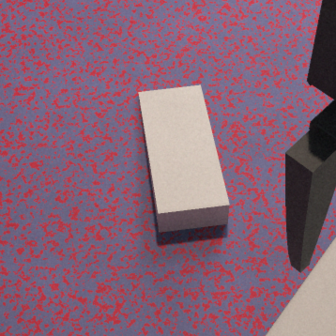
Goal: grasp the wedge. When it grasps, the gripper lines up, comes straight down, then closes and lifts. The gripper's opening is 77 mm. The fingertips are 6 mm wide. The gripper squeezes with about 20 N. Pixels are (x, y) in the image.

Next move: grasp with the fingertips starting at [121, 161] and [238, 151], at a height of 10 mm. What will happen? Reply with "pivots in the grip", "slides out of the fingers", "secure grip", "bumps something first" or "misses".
secure grip
